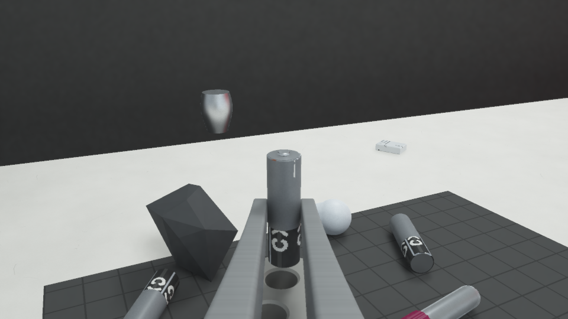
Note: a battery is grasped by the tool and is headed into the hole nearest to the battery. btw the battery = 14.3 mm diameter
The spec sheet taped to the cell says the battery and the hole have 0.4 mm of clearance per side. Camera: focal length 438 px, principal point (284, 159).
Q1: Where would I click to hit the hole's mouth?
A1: (281, 277)
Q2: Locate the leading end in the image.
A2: (284, 259)
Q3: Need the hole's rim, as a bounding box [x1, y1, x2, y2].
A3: [264, 268, 297, 287]
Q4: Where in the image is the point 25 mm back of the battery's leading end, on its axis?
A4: (284, 209)
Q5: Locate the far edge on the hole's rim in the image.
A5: (281, 268)
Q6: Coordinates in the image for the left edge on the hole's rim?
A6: (264, 277)
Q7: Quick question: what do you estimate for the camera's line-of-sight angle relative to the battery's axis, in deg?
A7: 57
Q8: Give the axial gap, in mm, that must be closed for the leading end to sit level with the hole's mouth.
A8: 10 mm
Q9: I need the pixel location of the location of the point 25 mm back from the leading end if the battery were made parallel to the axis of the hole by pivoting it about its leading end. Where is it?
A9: (284, 208)
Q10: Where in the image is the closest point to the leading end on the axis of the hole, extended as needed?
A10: (281, 258)
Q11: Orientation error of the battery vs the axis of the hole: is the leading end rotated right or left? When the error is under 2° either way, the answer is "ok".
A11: ok
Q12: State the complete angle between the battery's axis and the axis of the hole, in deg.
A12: 1
